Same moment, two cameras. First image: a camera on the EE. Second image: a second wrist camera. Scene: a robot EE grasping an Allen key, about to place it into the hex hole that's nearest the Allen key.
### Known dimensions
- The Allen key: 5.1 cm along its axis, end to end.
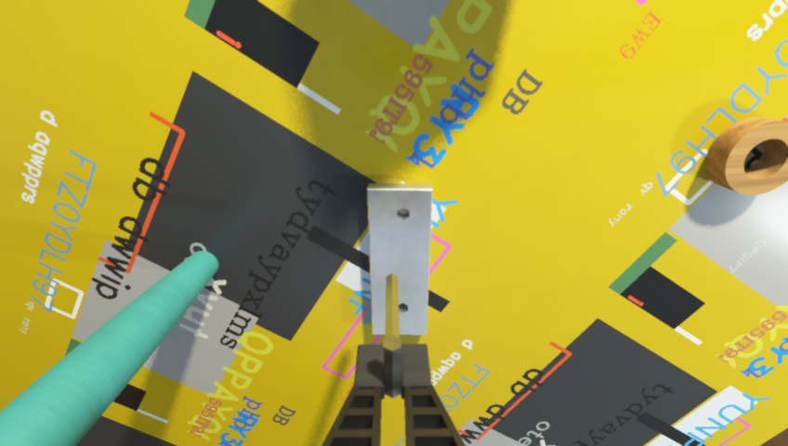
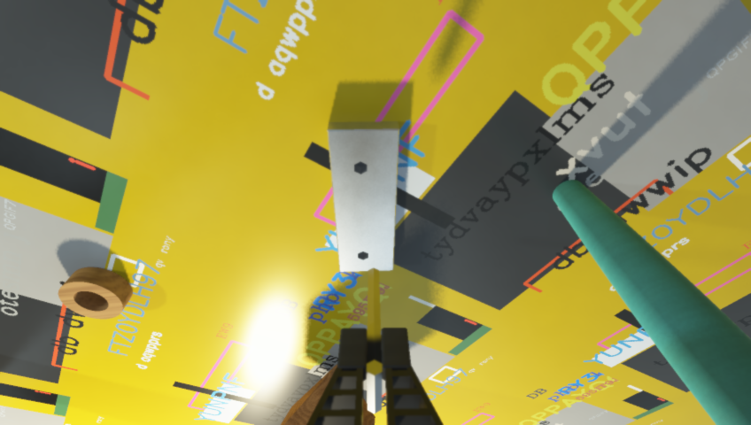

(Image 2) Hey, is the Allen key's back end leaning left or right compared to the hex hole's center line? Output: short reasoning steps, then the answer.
Leading end at (373, 272)
50 mm back along its center line: (374, 378)
If it were straight, that would be at (379, 389)
The difference has a component of 4.6 px left
At about 3.24 px/mm, that's 4.6 / 3.24 = 1.4 mm
Its back end leans asin(1.4 / 50) = 2° that way, so its leading end points right
Final answer: Left
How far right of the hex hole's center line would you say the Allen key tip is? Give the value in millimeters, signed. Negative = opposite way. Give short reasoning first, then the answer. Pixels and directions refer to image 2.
Leading end at (373, 272), hex hole at (363, 255)
Gap along the axis ≈ 27.9 mm
Pushed straight in, it lands at (371, 230)
Its miss has a component of 9.3 px right
Scale that way ≈ 1.97 px/mm
Offset = 9.3 / 1.97 = 4.7 mm
Final answer: 4.7
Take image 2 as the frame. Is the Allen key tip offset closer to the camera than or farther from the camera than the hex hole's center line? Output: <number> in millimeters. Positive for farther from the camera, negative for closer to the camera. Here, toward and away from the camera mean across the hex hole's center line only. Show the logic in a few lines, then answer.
Image 2: leading end at (373, 272), hex hole at (363, 255)
Image 1: leading end at (391, 278), hex hole at (403, 213)
Let g be the gap along the axis, d the offset away from image 2's camera, and s the offset to the right in image 2
s ≈ 4.7 mm
In image 2 it looks 7.1 mm out along the axis: 0.69 g + 0.72 d - 0.01 s = 7.1
In image 1 it looks 26.0 mm out along the axis: 0.37 g - 0.93 d - 0.01 s = 26.0
Solving: g = 28.0 mm, d = -16.9 mm
Final answer: -16.9
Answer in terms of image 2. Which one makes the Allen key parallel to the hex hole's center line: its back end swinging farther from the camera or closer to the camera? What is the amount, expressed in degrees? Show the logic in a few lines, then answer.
If it were straight, the Allen key would be seen about 46° from end-on
It's seen about 40° from end-on
Its back end leans 46 - 40 = 6° closer to the camera, so its leading end points farther from the camera
Final answer: Farther, 6°
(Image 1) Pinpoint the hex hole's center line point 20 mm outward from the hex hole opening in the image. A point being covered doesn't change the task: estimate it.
(403, 232)
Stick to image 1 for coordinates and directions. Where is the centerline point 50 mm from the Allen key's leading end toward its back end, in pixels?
(392, 389)
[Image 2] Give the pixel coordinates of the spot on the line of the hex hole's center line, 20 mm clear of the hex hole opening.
(363, 285)
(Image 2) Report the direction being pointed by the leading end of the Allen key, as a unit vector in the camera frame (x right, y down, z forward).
[-0.01, -0.50, 0.87]
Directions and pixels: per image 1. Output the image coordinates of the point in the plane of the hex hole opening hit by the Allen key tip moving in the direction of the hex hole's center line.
(393, 246)
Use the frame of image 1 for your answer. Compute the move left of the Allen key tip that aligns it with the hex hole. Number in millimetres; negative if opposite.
-4.2
